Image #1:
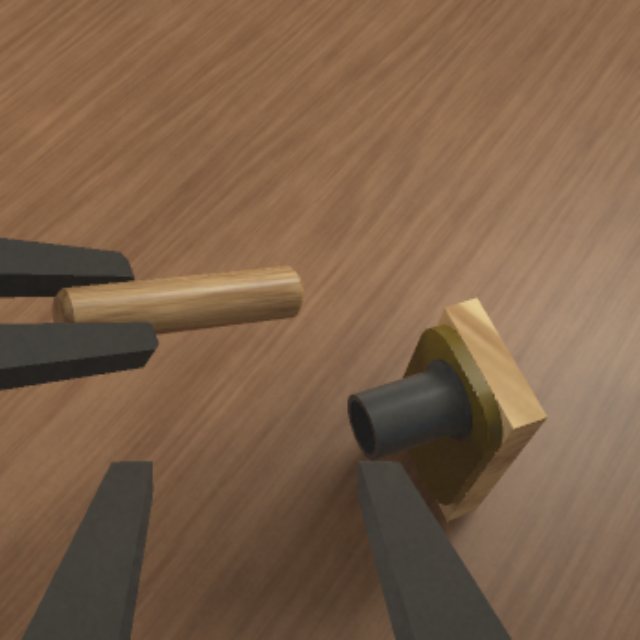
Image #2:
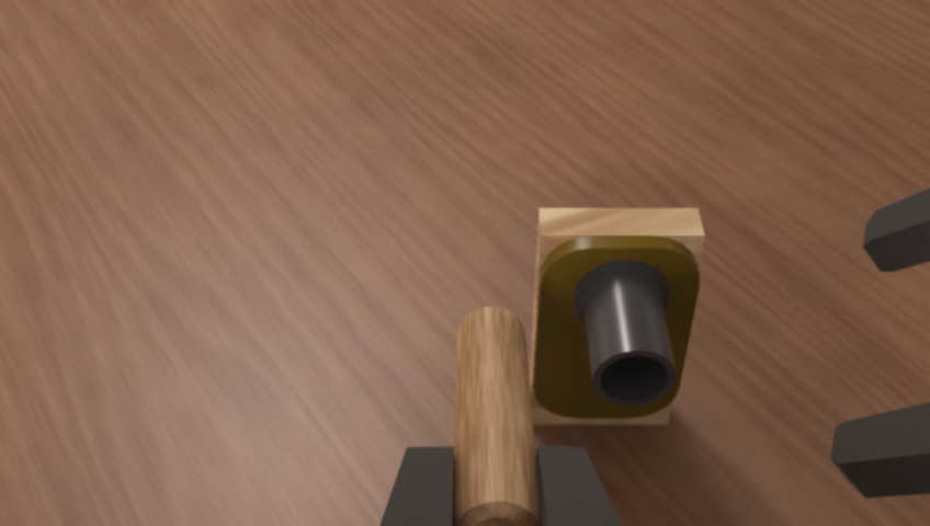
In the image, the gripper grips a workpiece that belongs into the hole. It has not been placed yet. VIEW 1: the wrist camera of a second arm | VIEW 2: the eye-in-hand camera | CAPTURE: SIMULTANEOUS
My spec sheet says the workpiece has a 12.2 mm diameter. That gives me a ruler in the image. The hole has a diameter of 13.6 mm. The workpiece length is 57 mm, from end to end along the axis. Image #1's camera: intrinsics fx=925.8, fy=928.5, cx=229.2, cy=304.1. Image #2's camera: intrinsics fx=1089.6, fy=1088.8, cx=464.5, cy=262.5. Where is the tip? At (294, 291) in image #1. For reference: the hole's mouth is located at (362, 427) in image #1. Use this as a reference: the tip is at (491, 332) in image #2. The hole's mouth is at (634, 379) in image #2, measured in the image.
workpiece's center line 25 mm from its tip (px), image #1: (197, 302)
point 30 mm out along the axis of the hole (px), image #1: (246, 465)
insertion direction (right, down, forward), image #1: [0.94, -0.27, 0.22]
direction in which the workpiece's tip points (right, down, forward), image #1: [0.89, -0.10, 0.44]
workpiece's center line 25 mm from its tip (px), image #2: (493, 410)
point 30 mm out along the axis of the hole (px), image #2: (653, 505)
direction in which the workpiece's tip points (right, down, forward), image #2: [0.01, -0.44, 0.90]
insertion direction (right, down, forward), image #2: [0.00, -0.67, 0.74]
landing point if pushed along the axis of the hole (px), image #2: (490, 299)
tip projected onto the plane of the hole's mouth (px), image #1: (327, 281)
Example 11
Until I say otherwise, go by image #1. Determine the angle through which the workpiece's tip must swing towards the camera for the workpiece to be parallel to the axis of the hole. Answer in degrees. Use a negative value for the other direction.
+14
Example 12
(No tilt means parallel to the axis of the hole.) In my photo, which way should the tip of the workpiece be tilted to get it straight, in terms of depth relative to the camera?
Toward the camera
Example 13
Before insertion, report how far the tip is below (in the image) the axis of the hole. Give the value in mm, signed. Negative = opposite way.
-35
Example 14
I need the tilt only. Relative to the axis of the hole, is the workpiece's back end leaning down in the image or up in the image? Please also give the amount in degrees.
7° up
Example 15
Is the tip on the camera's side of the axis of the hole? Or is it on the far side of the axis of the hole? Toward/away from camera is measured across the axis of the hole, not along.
camera's side
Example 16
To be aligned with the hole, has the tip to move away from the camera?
yes
